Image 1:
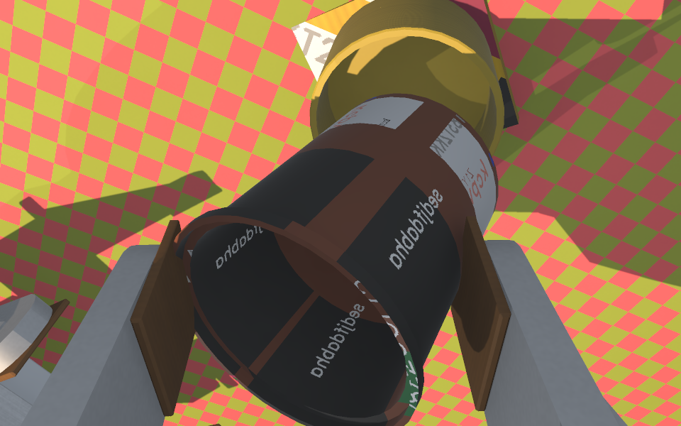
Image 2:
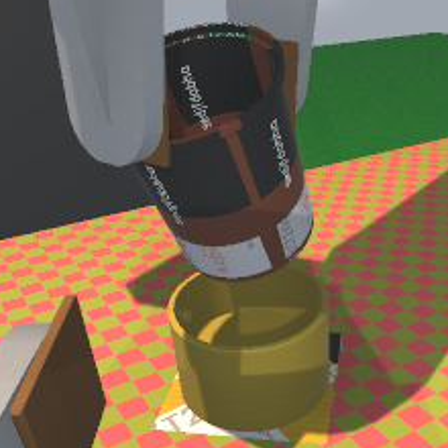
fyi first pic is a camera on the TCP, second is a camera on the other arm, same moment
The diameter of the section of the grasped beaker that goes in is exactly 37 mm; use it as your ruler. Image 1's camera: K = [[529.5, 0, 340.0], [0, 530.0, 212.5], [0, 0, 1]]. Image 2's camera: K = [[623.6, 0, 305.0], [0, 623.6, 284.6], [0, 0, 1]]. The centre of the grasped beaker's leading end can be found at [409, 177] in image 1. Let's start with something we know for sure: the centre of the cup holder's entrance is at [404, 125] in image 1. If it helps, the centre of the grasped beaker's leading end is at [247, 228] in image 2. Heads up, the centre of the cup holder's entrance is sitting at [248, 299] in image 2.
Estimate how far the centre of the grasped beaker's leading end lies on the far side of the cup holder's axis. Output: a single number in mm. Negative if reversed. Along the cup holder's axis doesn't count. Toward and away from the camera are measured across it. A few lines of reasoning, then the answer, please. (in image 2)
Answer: Image 2: leading end at [247, 228], cup holder at [248, 299]
Image 1: leading end at [409, 177], cup holder at [404, 125]
Let g be the gap along the axis, d the offset away from image 2's camera, and s the offset to the right in image 2
s ≈ 1.4 mm
In image 2 it looks 19.6 mm out along the axis: 0.82 g + 0.57 d = 19.6
In image 1 it looks 10.6 mm out along the axis: 0.46 g - 0.55 d + 0.7 s = 10.6
Solving: g = 22.8 mm, d = 1.6 mm
So: 1.6
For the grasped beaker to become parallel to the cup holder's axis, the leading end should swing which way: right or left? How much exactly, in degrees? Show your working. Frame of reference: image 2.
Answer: Leading end at [247, 228]
30 mm back along its center line: [213, 144]
If it were straight, that would be at [239, 121]
The difference has a component of 26.9 px left
At about 4.14 px/mm, that's 26.9 / 4.14 = 6.5 mm
Its rear end leans asin(6.5 / 30) = 13° that way, so its leading end points right
So: 13° left
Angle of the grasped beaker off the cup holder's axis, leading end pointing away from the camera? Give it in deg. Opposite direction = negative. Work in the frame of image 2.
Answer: 17
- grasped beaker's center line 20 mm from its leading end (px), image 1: [367, 230]
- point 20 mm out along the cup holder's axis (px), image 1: [401, 168]
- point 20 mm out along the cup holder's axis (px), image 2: [243, 240]
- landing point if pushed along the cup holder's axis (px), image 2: [253, 296]
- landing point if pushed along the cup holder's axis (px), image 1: [412, 126]
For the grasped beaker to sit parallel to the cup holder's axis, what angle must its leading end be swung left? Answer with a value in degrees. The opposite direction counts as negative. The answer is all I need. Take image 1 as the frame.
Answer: 21
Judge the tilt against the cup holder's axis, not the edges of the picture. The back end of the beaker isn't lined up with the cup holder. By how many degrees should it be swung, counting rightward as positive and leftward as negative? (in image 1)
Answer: +21°
